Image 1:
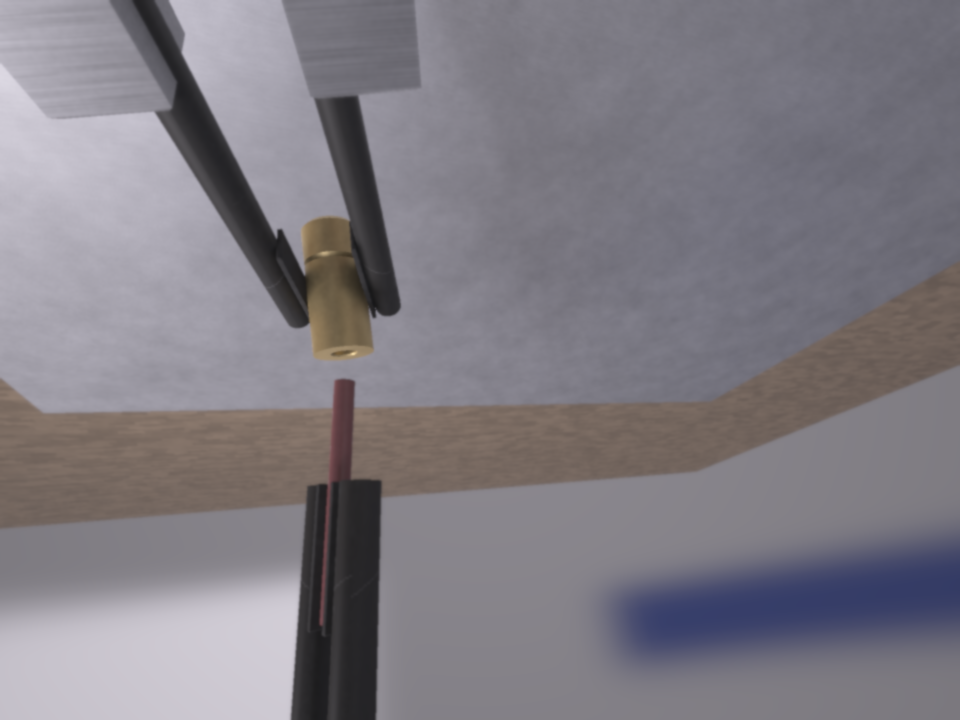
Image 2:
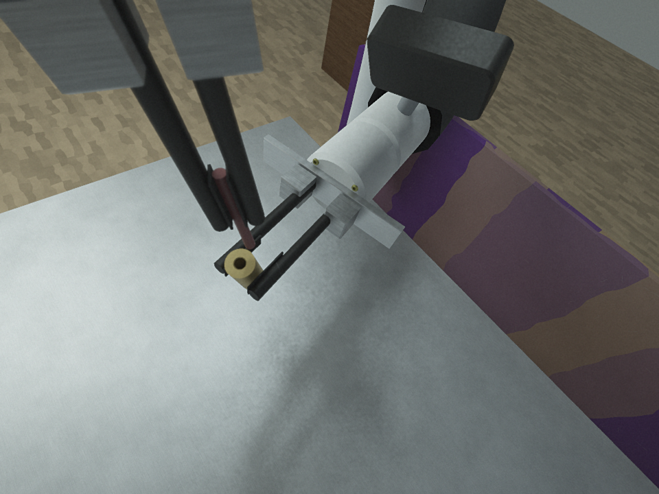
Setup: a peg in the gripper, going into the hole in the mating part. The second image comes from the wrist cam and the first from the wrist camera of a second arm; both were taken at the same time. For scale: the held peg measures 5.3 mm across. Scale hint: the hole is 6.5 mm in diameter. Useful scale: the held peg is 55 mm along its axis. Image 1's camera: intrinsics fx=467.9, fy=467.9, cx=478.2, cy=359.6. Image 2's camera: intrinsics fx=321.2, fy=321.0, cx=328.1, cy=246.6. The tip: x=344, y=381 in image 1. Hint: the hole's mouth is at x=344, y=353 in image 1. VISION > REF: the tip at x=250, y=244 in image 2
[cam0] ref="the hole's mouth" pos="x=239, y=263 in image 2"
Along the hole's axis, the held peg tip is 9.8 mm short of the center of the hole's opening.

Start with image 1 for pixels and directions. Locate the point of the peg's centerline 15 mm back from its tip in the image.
x=341, y=439
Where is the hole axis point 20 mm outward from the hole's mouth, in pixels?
x=352, y=423
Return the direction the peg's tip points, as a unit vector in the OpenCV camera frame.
[-0.04, -0.95, 0.32]
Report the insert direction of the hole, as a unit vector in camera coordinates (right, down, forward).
[-0.16, -0.97, 0.18]
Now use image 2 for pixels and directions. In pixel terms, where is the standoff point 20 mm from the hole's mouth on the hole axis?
x=230, y=252
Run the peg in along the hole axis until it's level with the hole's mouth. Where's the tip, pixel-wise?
x=253, y=250
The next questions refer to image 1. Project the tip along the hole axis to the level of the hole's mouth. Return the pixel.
x=340, y=344
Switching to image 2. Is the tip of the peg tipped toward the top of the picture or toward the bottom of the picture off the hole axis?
Down
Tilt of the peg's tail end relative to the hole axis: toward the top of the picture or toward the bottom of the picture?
Up
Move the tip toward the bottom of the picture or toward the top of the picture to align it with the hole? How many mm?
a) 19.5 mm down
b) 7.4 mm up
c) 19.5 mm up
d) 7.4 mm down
d
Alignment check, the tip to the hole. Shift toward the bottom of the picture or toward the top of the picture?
Down
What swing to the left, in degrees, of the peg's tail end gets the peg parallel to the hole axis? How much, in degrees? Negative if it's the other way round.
-2
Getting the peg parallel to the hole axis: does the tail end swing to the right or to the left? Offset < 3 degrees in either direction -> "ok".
ok
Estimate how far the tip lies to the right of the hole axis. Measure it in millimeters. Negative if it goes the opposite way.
6.9
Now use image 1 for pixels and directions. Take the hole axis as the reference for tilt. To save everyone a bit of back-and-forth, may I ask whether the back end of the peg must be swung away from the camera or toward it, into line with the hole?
Away
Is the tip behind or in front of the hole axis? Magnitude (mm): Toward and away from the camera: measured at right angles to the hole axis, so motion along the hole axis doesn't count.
10.1 mm in front
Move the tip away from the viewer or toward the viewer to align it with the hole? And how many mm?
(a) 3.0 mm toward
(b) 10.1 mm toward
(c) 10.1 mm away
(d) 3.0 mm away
c
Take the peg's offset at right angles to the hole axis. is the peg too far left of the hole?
yes
